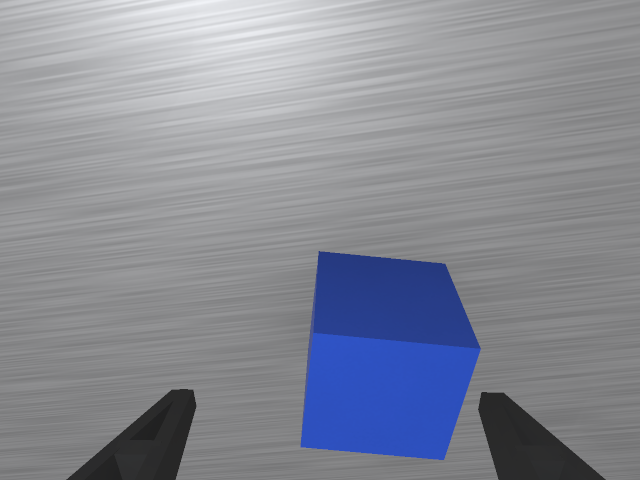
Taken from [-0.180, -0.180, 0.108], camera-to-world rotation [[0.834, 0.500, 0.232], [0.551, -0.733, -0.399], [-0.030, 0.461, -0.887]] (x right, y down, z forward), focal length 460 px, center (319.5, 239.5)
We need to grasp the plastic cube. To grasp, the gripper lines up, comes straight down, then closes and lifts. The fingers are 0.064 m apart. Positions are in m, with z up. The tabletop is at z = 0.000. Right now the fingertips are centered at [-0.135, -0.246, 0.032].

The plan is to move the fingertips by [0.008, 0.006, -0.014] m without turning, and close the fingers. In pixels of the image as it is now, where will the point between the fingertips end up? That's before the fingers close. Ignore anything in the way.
[375, 353]

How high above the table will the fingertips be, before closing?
0.018 m

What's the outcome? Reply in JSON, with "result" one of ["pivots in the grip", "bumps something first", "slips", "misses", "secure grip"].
{"result": "secure grip"}
